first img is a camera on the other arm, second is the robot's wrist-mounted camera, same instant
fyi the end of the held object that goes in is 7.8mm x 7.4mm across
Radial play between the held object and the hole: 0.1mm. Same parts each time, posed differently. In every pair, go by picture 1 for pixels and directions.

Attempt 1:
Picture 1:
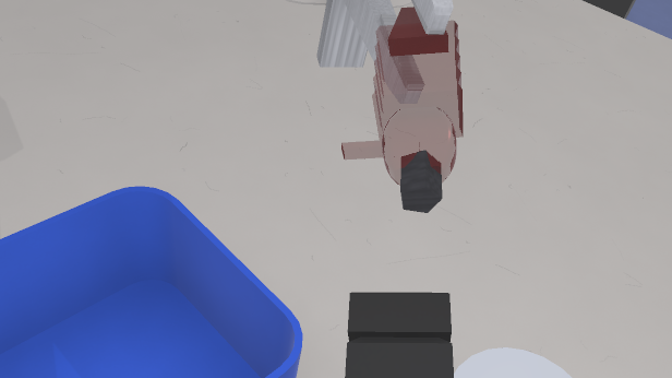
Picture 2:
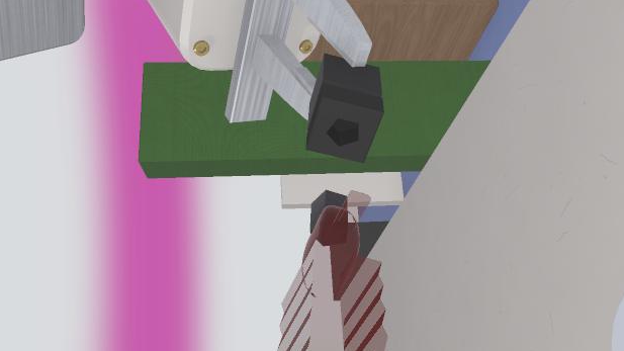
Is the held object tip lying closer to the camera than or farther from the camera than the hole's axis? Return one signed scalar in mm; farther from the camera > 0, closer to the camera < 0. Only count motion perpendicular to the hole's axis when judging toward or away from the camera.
-1.8
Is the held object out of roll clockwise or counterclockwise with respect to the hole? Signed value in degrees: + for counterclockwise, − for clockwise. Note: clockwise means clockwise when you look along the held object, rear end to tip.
-5.4
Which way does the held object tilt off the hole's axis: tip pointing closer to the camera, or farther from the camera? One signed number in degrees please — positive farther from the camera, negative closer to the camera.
-0.6

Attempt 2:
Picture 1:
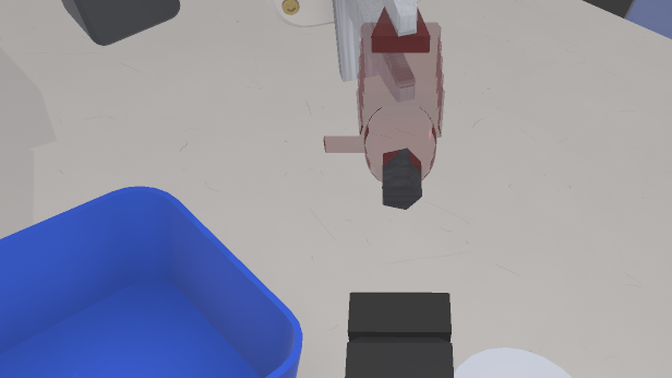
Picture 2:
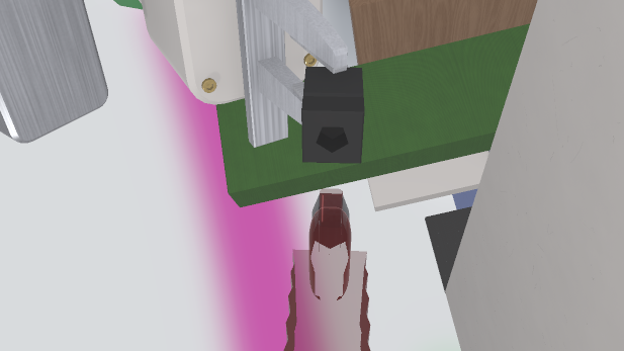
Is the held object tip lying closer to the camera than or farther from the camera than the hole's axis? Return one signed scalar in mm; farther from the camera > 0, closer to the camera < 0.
0.0
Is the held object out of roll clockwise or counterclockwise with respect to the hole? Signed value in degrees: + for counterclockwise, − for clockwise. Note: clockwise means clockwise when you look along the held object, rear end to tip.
0.0
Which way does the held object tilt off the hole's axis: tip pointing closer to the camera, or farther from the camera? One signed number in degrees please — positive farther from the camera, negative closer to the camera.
0.0
